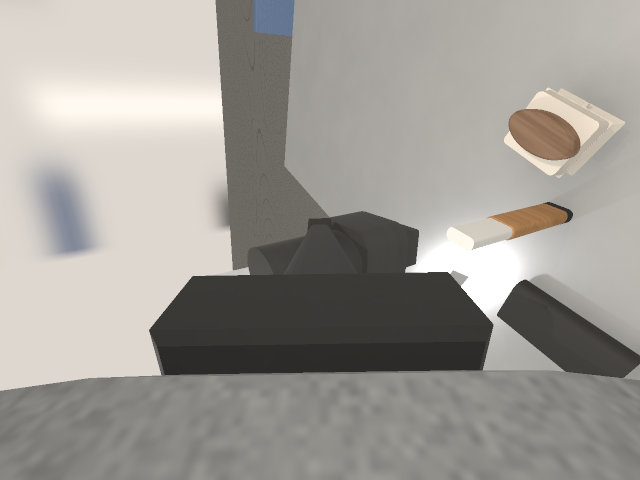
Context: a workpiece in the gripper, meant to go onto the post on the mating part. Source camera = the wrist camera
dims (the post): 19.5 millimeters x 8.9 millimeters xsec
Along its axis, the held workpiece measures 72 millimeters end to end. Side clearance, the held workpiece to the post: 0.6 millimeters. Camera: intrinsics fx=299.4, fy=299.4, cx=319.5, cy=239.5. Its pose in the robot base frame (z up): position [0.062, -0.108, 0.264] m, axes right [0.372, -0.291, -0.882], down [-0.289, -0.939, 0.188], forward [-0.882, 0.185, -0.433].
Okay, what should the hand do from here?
Tilt the workpiece's back end 4° away from the viewer, pivoting on its leading end. Roll it 12° clockwise, as seen from its back end. Shift the workpiece 8.5 mm toward the bottom of the picture and 8.4 mm away from the viewer. Then guide it straight on.
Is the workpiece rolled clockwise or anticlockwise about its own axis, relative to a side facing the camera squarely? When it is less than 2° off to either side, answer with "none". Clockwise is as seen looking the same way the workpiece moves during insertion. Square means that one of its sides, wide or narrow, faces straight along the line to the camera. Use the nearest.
clockwise
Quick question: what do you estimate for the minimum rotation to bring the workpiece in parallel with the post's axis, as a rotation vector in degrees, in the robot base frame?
[-2, -4, 0]
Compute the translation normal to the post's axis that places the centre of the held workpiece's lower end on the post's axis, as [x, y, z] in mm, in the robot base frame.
[-9.3, -7.6, 0.0]
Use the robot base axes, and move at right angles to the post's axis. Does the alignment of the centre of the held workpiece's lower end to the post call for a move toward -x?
yes
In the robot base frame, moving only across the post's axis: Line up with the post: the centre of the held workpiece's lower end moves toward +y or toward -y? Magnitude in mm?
-y, 7.6 mm
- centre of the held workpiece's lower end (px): [395, 239]
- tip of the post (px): [459, 238]
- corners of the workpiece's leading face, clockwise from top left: [377, 216], [419, 229], [416, 265], [375, 247]
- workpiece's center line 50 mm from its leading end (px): [311, 262]
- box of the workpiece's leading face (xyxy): [375, 216, 419, 265]
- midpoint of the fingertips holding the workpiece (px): [320, 252]
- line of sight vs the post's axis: 40°
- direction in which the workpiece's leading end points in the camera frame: [0.84, -0.20, 0.50]
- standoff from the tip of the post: 54.3 mm
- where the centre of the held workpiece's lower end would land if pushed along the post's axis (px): [467, 222]
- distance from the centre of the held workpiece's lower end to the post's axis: 12.0 mm
